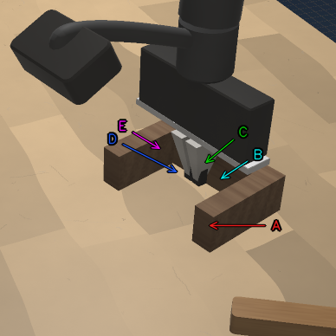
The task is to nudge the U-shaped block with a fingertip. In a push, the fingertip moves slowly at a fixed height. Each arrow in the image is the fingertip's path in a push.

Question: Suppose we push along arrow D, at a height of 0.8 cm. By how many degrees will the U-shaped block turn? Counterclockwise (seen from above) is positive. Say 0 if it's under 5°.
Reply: 0

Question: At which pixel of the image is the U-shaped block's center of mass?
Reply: [200, 173]

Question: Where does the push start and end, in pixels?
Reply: From [122, 144] to [175, 171]
